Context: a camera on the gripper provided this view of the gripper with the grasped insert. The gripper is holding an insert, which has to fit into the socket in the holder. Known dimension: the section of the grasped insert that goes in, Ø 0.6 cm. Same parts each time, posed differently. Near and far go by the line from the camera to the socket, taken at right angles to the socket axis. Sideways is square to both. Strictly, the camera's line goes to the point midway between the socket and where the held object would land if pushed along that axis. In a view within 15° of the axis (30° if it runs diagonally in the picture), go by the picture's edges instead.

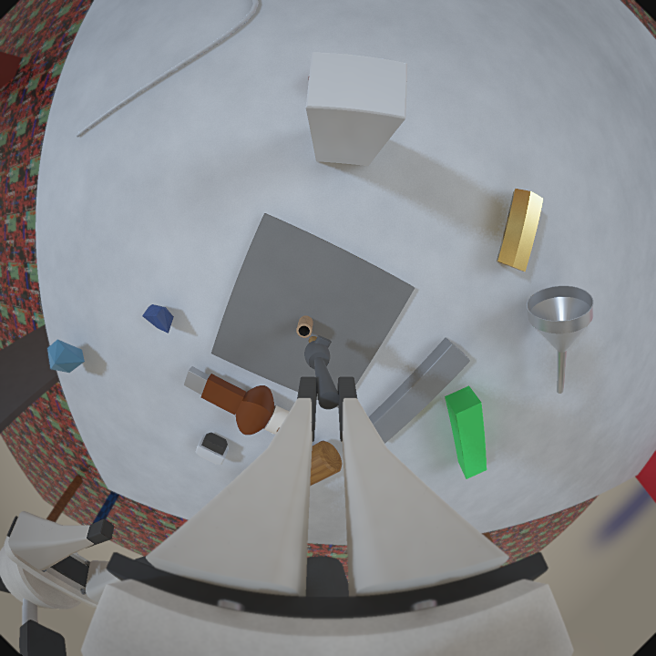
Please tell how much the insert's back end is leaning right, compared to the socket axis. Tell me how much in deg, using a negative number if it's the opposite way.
9
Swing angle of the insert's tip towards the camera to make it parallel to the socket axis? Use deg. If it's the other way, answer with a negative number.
2
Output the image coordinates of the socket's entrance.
(304,330)
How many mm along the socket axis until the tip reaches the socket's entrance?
8 mm

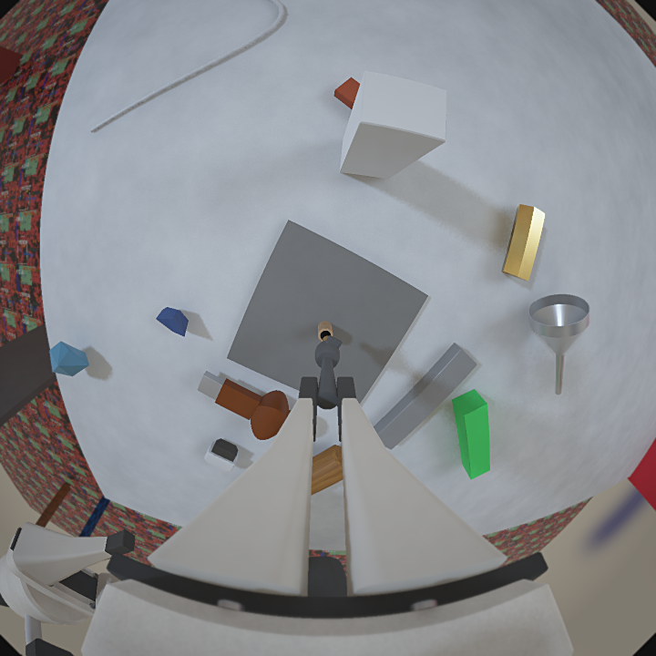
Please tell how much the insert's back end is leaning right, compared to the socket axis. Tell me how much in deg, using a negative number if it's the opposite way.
-2
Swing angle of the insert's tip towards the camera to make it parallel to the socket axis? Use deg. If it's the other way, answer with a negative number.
-2
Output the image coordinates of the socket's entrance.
(325,335)
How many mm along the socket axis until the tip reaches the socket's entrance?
12 mm

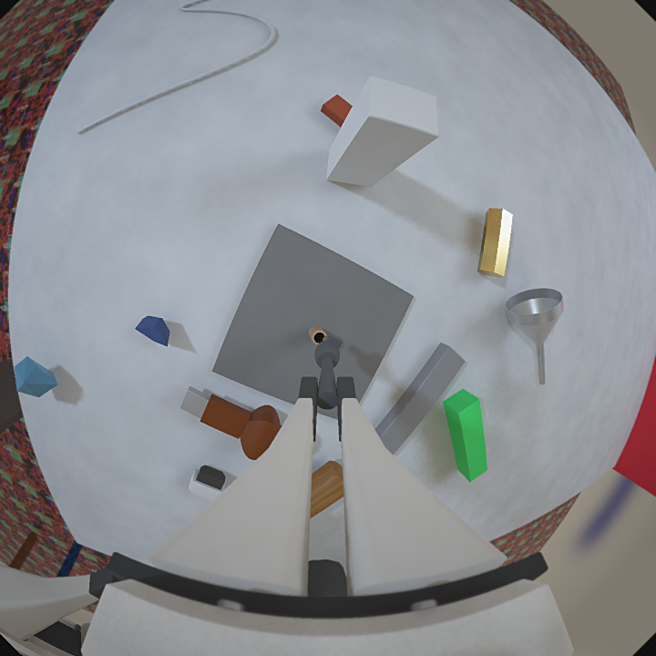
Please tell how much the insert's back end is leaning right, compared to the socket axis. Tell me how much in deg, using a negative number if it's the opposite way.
-11
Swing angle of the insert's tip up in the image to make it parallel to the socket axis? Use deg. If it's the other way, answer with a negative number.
-10
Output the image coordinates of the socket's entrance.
(319,337)
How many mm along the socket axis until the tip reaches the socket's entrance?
8 mm

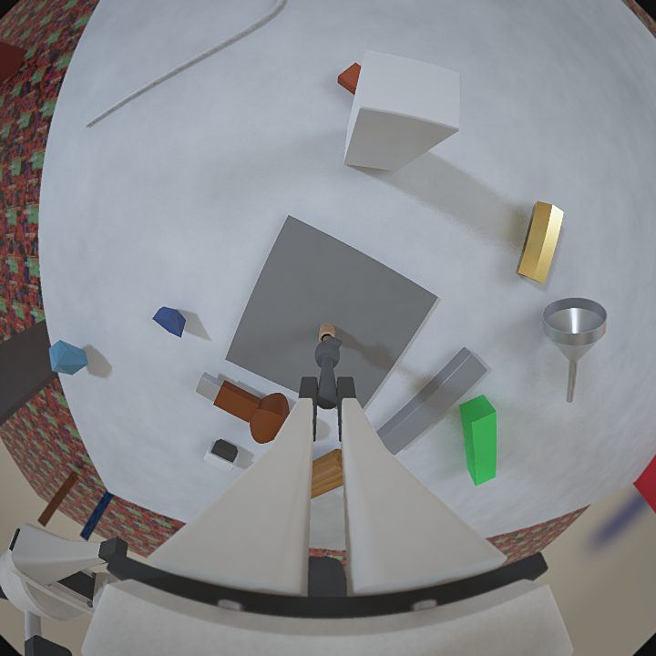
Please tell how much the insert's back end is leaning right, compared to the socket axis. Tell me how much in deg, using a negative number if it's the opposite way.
0
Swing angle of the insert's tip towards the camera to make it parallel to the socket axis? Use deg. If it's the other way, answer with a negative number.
0
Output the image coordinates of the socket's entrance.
(327,339)
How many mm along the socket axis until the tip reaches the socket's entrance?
1 mm

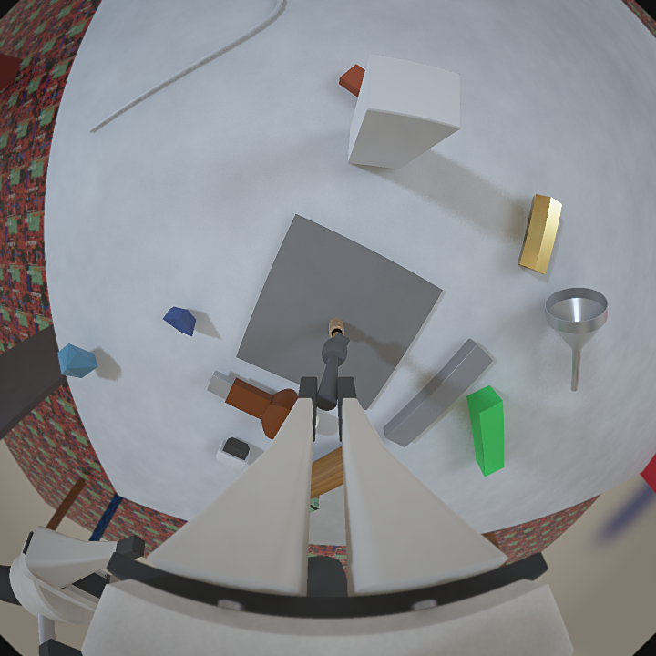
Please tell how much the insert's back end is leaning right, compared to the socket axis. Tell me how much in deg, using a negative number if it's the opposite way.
-6
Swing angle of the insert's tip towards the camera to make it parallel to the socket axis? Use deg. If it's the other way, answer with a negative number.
-3
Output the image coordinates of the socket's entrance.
(336,333)
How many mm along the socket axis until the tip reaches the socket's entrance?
7 mm

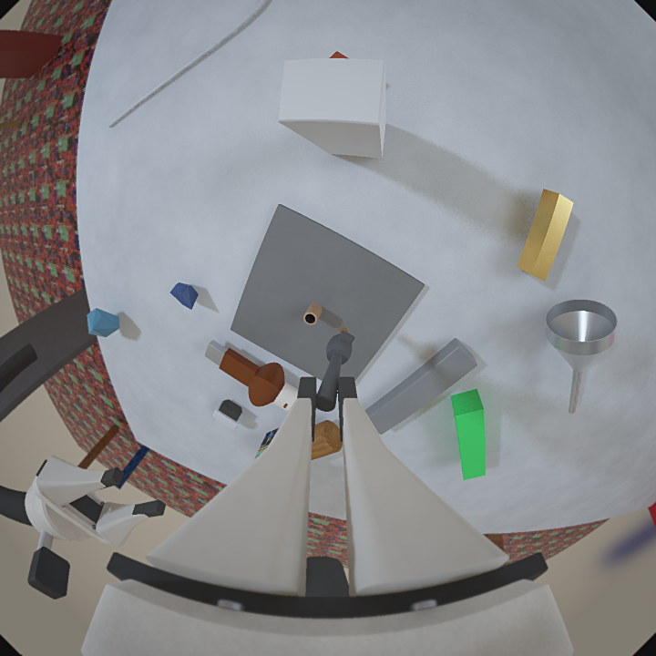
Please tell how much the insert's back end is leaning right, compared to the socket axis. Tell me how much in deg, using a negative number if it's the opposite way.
1
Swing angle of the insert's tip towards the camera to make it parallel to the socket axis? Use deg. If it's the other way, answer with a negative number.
-1
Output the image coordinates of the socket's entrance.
(310,318)
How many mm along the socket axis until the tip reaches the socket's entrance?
17 mm

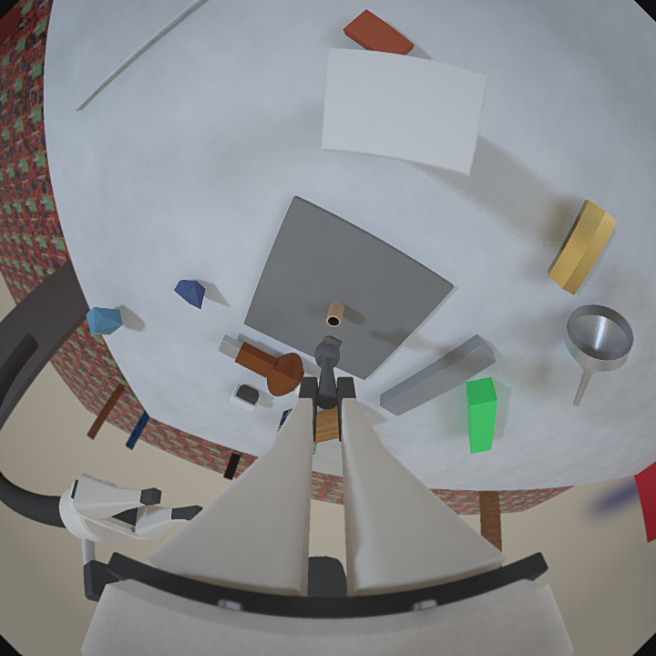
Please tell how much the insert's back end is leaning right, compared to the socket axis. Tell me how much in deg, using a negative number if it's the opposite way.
6
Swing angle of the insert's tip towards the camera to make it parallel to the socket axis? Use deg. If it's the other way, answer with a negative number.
21
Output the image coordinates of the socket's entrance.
(333,321)
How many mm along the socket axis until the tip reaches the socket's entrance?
13 mm

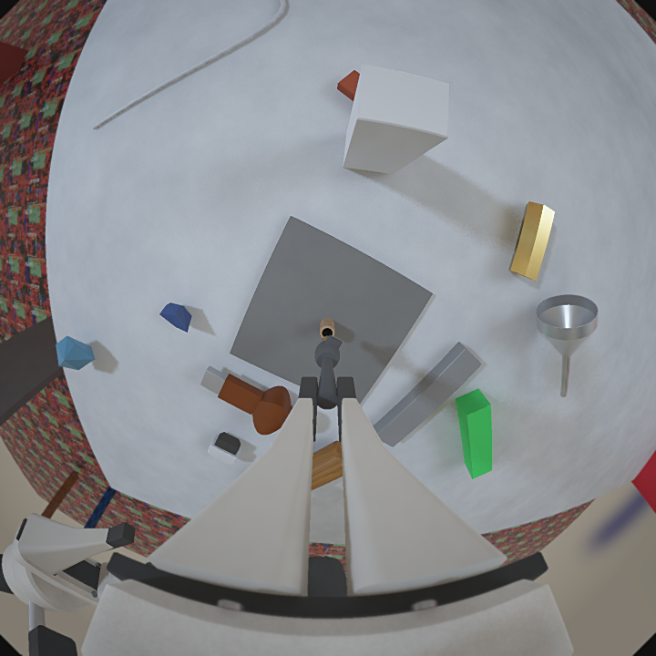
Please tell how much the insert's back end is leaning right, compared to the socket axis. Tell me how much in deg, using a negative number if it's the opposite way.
0
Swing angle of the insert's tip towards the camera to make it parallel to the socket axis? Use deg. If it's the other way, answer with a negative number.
0
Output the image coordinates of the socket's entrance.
(327,333)
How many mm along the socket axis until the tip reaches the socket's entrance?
11 mm
